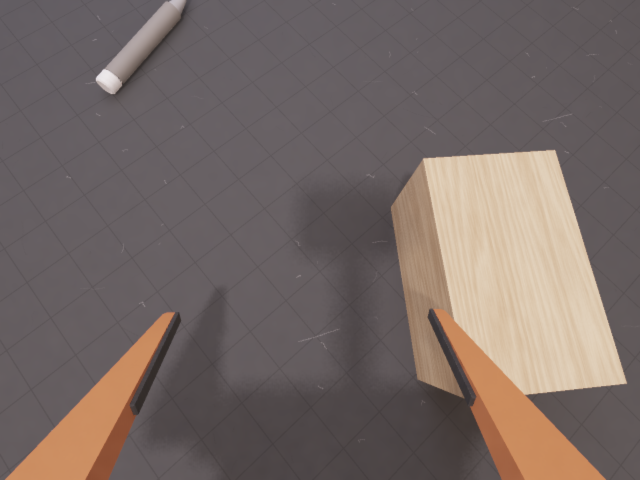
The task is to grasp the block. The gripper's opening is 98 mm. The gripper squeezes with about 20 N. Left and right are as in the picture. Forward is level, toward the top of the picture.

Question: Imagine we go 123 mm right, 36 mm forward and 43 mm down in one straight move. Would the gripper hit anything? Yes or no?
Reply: Yes
